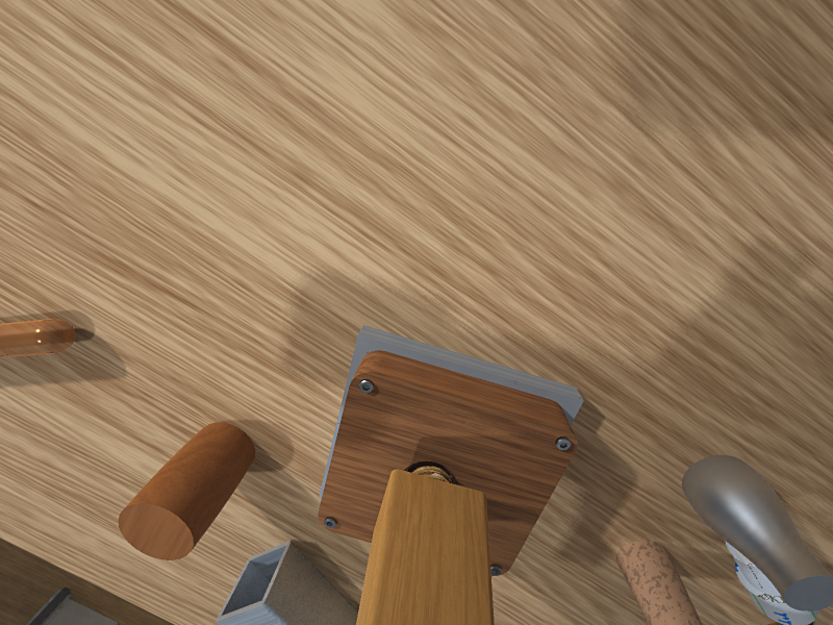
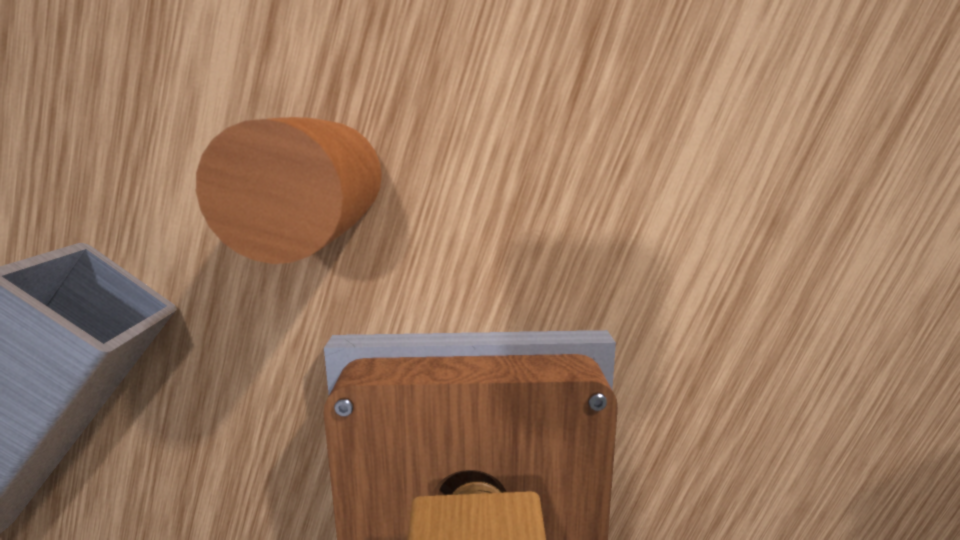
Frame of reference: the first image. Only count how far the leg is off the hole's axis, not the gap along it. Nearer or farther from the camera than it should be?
nearer

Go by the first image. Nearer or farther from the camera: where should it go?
farther
